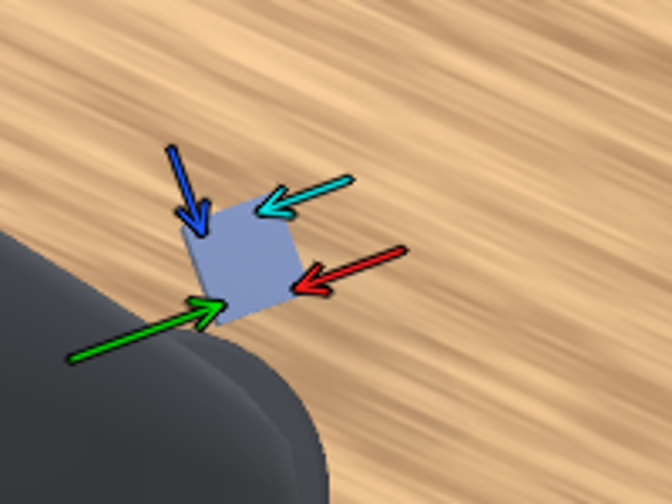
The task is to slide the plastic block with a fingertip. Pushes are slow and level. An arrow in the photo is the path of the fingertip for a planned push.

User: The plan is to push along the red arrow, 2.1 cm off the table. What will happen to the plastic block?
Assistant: It slides, and turns clockwise by about 35° (seen from above).
